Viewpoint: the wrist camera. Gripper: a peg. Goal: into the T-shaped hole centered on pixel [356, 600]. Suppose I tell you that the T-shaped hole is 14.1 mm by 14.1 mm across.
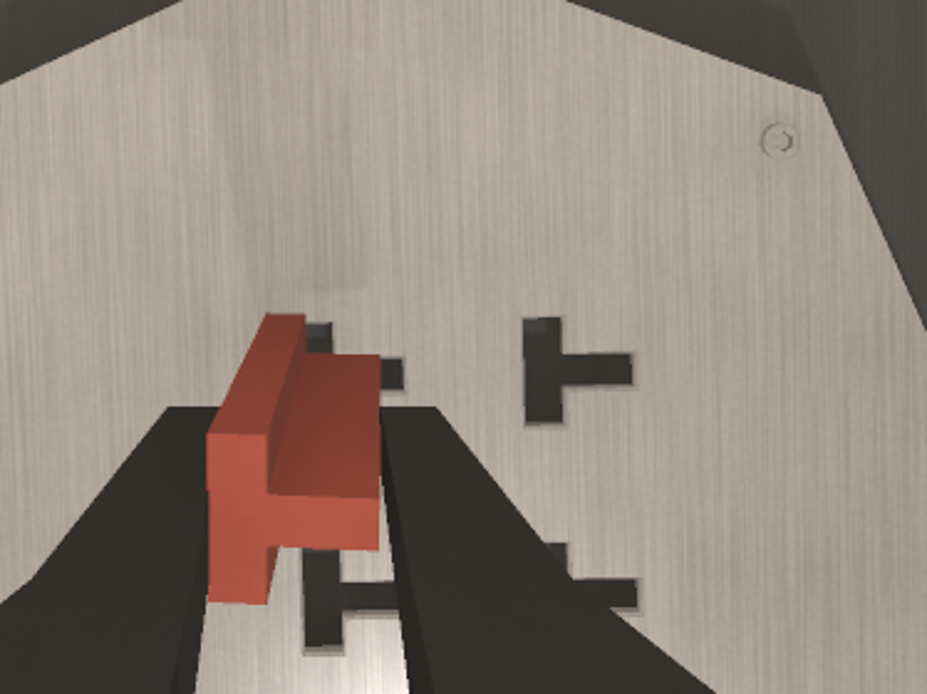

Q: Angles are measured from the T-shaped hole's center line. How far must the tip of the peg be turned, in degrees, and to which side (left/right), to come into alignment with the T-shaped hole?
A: 3 degrees, left
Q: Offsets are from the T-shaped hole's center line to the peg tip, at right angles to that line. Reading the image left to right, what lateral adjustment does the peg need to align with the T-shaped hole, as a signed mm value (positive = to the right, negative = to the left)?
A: +4.0 mm
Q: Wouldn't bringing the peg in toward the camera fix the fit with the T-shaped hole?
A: No
